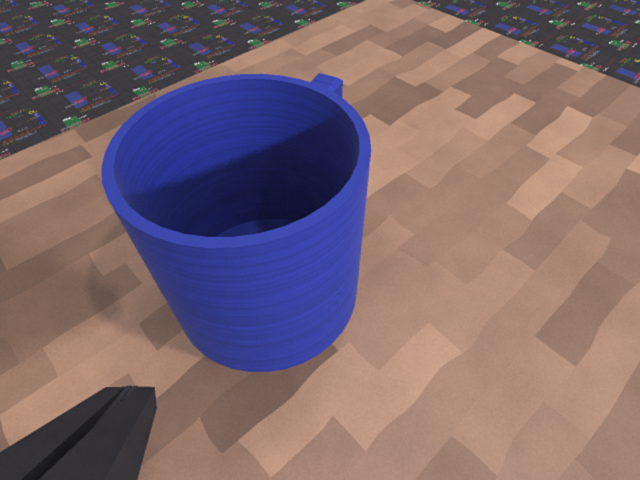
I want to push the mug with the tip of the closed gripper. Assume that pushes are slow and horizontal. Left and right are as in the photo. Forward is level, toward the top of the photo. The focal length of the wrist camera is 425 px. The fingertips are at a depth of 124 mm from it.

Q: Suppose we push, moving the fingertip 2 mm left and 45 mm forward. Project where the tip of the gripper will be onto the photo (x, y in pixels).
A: (164, 268)

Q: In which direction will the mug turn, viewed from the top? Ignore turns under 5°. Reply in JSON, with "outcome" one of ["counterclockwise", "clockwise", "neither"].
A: {"outcome": "clockwise"}
